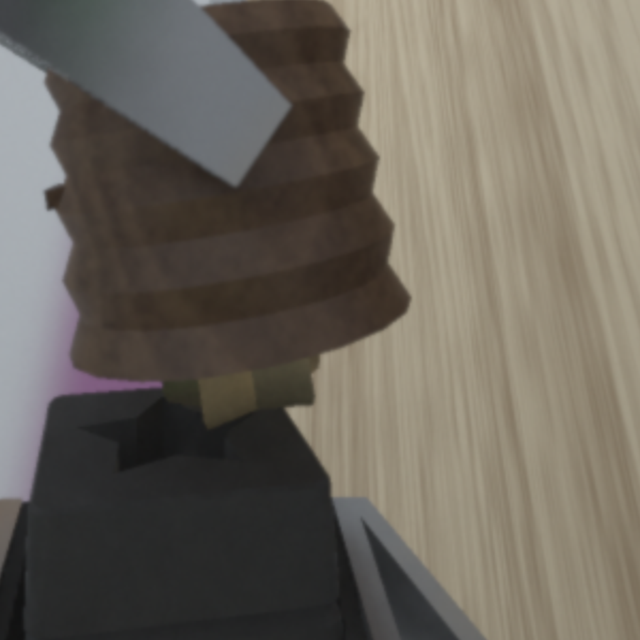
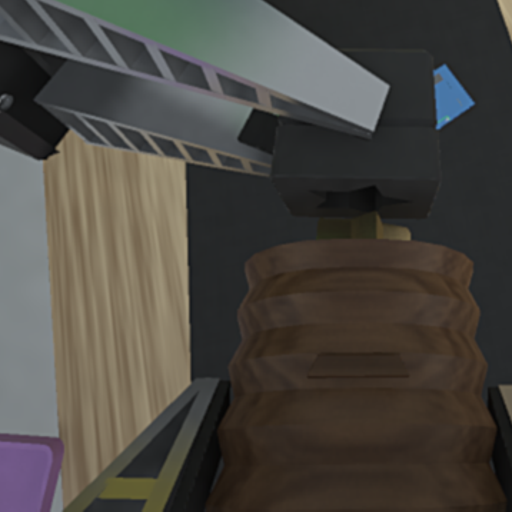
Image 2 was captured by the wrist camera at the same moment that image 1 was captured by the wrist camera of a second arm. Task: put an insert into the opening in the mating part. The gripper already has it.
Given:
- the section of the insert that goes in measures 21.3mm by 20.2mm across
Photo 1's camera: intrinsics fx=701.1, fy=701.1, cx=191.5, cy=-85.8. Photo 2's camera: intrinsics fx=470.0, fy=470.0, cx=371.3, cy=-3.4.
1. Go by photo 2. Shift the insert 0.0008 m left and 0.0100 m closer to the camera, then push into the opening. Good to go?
No. Swing the insert's tail end 7° farther from the camera, pivoting on its leading end. Then make that move, and slide it straight in.
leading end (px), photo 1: (248, 393)
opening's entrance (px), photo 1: (170, 431)
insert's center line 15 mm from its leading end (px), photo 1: (228, 263)
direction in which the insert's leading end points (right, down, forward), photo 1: [0.16, 0.94, -0.30]
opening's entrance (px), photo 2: (357, 200)
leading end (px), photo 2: (360, 228)
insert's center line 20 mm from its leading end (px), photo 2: (358, 336)
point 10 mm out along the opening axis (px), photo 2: (355, 253)
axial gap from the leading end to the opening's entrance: 0.0032 m
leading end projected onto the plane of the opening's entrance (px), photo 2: (360, 212)
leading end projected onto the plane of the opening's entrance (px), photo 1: (250, 423)
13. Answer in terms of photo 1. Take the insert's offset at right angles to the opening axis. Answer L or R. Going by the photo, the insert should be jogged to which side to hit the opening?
L
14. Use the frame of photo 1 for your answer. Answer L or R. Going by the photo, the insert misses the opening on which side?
R
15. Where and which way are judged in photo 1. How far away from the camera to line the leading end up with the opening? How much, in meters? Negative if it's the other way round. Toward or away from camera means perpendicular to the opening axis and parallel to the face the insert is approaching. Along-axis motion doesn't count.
-0.0018
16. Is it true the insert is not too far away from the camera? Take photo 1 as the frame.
No
